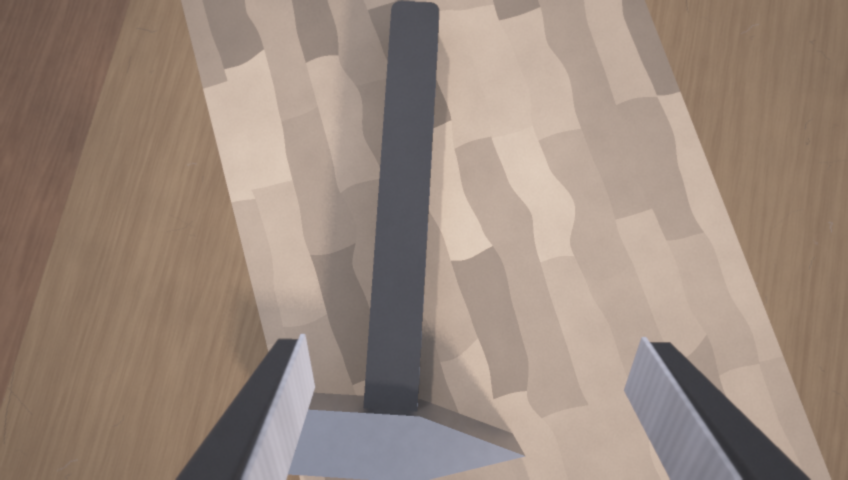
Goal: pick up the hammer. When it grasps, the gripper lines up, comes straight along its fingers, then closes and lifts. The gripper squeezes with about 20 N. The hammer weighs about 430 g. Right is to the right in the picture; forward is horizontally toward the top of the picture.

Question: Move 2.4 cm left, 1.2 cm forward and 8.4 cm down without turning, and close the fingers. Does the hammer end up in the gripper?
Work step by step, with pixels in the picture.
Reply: Open fingertips: [312, 300] and [484, 301]
Their height above the table: 1.2 cm
Way in: clear.
The fingers overlap it by 1.5 cm from their tips.
Width at the pads: 2.3 cm
Once gripped, the pads press on it head-on.
Weight: about 430 g
Center of mass: [384, 407]
The pads can hold that.
Answer: Yes

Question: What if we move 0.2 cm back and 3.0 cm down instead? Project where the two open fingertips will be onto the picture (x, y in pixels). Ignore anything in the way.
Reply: [337, 350] and [584, 353]

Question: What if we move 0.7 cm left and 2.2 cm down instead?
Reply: [307, 347] and [569, 349]

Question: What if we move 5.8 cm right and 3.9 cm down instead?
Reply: [518, 340] and [751, 342]

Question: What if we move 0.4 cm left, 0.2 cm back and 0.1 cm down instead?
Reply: [295, 368] and [615, 371]

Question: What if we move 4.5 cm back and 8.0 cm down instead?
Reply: [361, 435] and [544, 437]

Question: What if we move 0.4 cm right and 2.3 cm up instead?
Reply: [296, 384] and [716, 388]

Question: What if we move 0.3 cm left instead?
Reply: [298, 361] and [619, 364]

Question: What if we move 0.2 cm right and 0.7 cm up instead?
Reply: [309, 366] and [653, 369]
